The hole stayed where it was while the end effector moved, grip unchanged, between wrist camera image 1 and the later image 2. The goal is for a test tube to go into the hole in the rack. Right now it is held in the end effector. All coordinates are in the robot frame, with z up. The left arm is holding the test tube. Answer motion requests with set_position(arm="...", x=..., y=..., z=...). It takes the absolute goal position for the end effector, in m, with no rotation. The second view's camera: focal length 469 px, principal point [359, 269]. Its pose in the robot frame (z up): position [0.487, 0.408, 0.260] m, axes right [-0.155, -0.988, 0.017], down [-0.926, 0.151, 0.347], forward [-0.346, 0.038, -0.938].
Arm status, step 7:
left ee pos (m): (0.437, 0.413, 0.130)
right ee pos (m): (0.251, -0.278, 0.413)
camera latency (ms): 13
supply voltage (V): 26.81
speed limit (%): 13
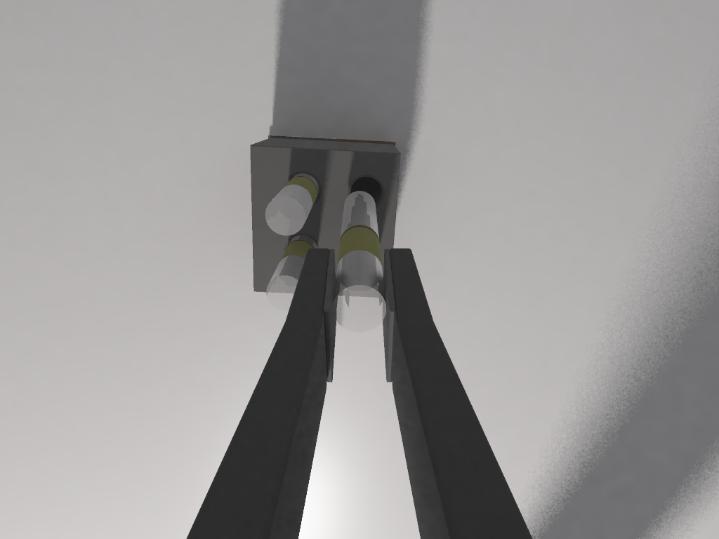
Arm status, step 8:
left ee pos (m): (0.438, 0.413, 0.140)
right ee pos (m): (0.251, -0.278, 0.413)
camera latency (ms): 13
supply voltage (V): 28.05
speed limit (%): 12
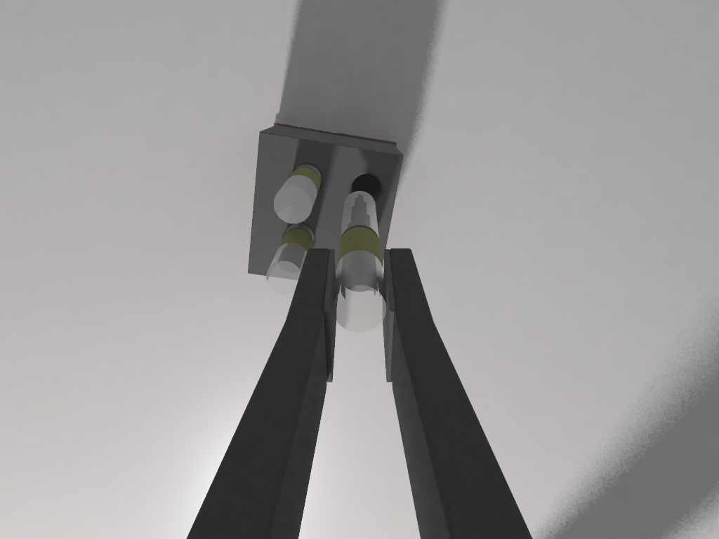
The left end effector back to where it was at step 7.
set_position(arm="left", x=0.437, y=0.413, z=0.130)
